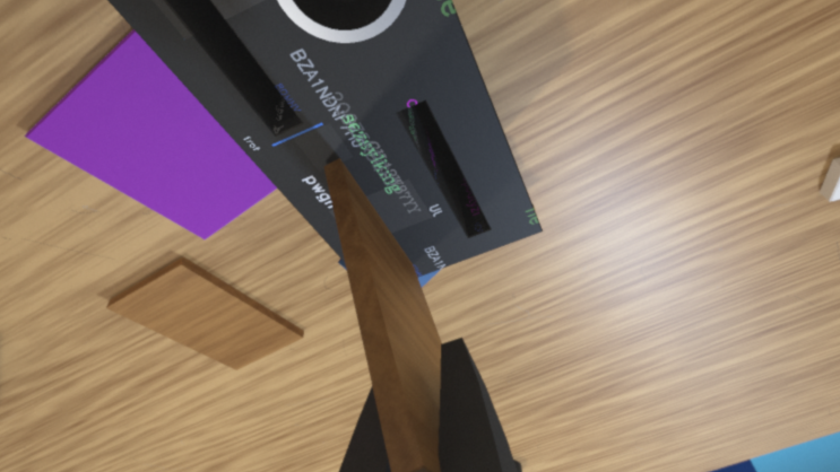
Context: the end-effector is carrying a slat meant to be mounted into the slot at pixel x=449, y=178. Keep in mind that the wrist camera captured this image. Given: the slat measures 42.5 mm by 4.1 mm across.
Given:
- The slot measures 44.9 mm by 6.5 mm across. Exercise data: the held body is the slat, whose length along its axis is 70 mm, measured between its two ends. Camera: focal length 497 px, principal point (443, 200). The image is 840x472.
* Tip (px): (373, 221)
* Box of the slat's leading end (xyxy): [323, 157, 413, 271]
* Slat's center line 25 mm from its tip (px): (396, 294)
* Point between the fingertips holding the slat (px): (433, 368)
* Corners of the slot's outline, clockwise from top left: (397, 112), (425, 100), (490, 229), (468, 237)
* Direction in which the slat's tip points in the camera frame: [-0.30, -0.60, 0.74]
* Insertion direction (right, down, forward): [-0.14, -0.68, 0.72]
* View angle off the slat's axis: 41°

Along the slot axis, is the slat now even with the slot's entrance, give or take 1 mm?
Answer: Yes
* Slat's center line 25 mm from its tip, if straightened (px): (377, 302)
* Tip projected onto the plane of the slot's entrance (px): (373, 219)

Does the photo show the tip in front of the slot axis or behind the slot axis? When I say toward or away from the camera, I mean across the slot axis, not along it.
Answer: Behind

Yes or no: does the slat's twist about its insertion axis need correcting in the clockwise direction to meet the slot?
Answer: No

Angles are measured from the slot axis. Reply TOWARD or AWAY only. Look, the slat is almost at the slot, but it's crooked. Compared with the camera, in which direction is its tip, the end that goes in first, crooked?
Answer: AWAY

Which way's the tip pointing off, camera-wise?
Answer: Away from the camera.

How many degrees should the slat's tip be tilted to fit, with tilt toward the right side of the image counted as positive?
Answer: 10°

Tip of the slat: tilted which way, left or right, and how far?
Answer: 10° to the left
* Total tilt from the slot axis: 10°
